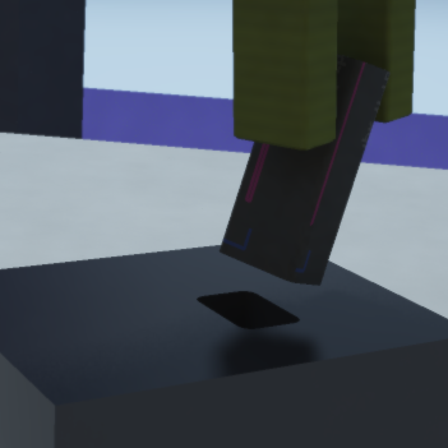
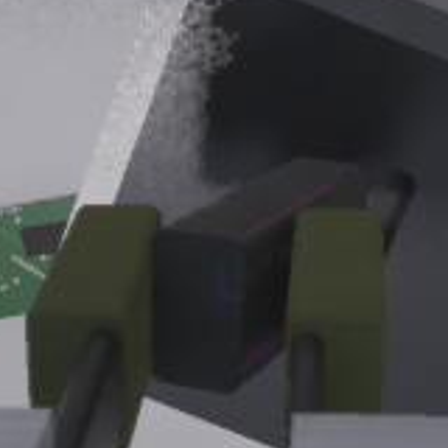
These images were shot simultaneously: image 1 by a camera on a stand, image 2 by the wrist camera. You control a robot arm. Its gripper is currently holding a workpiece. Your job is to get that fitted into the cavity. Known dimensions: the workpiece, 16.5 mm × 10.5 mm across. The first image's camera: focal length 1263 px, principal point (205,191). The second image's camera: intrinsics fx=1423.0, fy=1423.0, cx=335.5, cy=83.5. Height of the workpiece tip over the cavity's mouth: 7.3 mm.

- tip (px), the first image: (269,268)
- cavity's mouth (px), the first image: (247,309)
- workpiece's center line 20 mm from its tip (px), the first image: (305,157)
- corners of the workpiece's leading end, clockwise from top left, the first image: (215,250), (249,254), (324,286), (290,282)
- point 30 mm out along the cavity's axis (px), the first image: (258,138)
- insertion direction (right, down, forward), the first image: [-0.05, 0.97, 0.24]
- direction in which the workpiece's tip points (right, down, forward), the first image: [-0.30, 0.95, 0.09]
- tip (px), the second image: (326,224)
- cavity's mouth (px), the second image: (353,219)
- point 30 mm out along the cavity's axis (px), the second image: (334,315)
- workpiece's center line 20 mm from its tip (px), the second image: (264,265)
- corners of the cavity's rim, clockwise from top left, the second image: (335,142), (421,177), (369,294), (286,260)
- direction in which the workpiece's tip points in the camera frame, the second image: [0.35, -0.14, 0.93]
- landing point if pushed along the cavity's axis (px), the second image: (331,204)
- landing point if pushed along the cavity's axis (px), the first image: (266,308)

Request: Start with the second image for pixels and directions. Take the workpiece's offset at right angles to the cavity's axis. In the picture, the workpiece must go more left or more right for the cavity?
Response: More right

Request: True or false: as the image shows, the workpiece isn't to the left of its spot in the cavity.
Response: False

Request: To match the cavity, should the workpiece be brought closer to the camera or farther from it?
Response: Farther

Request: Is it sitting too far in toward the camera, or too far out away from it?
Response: Too far in toward the camera

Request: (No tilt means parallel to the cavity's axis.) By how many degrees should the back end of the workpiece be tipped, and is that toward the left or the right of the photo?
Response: 17°, toward the right.

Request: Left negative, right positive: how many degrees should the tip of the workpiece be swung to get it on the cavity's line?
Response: -17°

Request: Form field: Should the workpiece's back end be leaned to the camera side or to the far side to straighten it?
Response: The back end should be leaned 3° to the far side.

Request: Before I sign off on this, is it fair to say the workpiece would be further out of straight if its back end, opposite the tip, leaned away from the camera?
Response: No

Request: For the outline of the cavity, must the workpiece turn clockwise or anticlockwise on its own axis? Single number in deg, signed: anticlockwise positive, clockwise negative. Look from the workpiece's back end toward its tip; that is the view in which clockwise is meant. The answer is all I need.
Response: -20

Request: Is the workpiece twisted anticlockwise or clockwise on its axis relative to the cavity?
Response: anticlockwise

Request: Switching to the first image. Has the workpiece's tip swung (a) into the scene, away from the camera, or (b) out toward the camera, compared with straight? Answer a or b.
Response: b

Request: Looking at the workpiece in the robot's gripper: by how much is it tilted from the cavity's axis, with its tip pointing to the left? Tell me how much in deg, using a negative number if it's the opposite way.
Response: 14

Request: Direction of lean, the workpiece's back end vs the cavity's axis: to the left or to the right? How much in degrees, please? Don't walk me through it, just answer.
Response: 14° right
